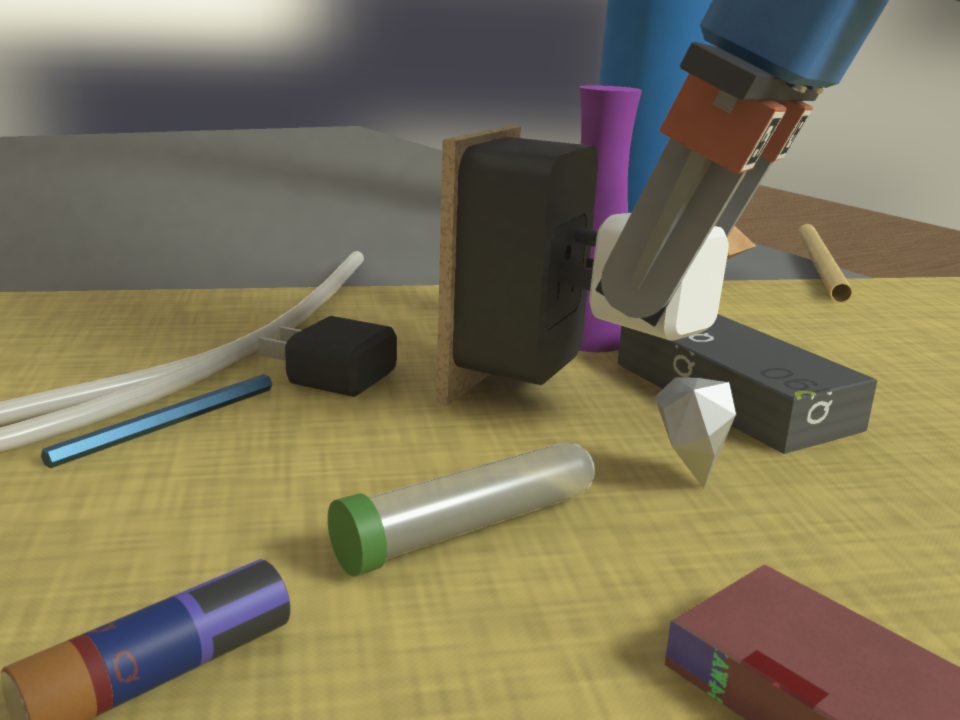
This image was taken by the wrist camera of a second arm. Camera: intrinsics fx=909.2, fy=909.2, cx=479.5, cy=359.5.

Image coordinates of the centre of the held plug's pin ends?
[575, 253]

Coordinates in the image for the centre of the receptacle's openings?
[566, 270]

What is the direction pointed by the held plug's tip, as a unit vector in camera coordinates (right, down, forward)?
[-0.71, -0.27, 0.65]

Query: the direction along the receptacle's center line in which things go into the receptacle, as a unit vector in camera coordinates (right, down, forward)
[-0.89, -0.20, 0.40]

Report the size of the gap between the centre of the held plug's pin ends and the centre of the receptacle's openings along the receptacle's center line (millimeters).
2 mm

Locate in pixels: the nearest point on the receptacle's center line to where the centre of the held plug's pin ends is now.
[573, 272]

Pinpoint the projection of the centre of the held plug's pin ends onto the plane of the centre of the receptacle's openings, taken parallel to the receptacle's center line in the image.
[568, 252]

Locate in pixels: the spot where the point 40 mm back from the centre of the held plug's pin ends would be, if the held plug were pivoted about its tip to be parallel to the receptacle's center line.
[703, 273]

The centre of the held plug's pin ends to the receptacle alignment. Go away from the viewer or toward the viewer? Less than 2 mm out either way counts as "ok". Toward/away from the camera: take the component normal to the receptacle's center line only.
ok

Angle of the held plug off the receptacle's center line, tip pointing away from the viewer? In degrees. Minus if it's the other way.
17.8
